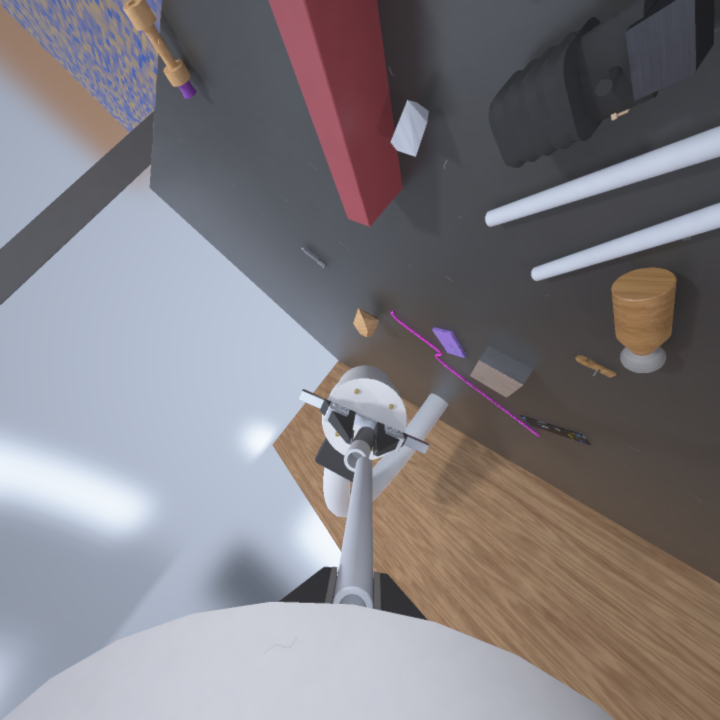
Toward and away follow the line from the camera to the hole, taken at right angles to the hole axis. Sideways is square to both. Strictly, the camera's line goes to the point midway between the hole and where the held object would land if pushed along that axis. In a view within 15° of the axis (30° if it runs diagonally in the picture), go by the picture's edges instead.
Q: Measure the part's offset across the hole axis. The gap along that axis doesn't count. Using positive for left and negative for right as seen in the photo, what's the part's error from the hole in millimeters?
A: -6.0 mm

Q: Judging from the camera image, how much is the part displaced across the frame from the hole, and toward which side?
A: 6.0 mm toward the right

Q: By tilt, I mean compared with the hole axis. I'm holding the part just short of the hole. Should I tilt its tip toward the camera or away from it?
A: Toward the camera.

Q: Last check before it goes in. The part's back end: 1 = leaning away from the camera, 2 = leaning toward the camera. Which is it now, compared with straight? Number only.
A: 2

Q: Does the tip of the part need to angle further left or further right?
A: Further right

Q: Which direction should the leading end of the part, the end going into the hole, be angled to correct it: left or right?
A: right
